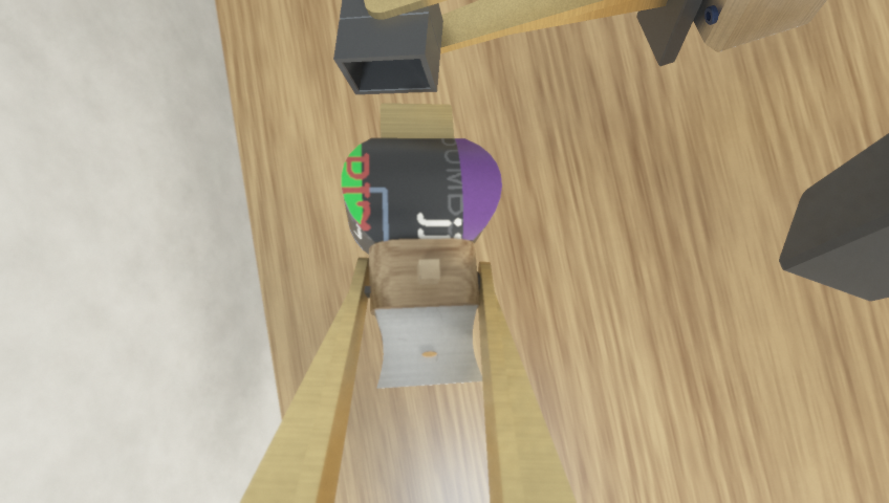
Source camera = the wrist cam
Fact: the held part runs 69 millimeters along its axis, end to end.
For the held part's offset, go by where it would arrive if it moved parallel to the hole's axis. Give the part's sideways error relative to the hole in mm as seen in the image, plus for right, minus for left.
+8 mm
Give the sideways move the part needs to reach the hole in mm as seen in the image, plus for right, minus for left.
-8 mm
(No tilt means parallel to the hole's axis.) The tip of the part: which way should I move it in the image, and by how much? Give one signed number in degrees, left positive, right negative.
-7°
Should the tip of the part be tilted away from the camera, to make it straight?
No
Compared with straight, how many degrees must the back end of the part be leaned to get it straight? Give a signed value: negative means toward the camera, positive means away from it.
+3°
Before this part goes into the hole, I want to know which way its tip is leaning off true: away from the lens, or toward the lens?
Away from the lens
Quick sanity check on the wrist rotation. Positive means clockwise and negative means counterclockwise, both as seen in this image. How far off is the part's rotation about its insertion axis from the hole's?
17°
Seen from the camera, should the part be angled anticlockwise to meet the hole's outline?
Yes
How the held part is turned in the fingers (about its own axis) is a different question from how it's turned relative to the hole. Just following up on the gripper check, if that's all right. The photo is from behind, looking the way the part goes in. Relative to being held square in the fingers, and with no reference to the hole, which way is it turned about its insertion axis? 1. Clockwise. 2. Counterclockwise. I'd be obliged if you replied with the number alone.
1
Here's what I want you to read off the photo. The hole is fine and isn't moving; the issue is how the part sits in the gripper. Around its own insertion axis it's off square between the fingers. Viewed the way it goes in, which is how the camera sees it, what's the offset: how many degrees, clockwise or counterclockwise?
5 degrees clockwise
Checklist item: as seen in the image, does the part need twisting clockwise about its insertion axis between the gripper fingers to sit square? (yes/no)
No
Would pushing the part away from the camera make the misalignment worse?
No
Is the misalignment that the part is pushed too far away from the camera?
No
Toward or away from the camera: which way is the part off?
Toward the camera
